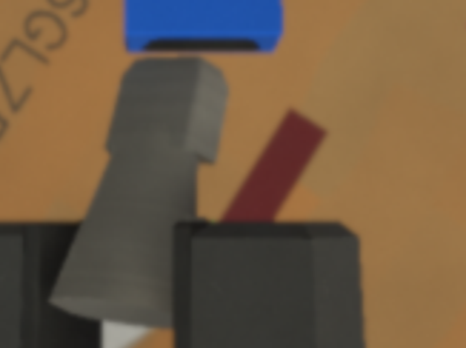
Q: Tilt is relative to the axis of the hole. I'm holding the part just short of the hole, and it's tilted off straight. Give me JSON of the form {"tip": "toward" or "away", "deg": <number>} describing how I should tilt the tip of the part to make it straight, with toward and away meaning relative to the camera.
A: {"tip": "toward", "deg": 12.3}
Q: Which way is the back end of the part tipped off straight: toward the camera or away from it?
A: The back end is tipped toward the camera.
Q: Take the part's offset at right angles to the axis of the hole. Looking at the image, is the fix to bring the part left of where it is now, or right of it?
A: The fix is to bring it right.
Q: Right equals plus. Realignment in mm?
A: 3.4 mm
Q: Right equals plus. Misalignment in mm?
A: -3.4 mm
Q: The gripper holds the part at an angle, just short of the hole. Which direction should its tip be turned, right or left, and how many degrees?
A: Left, 11.6 degrees
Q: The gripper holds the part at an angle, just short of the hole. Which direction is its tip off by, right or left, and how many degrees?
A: Right, 11.6 degrees
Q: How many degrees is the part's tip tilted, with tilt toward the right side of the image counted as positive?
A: 11.6°
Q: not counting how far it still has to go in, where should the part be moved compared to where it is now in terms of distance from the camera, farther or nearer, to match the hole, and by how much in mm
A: nearer, 4.0 mm
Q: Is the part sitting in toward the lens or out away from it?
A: out
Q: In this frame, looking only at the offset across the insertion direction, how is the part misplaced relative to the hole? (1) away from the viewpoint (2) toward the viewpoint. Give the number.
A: 1
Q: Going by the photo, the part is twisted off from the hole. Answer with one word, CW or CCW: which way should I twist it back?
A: CW
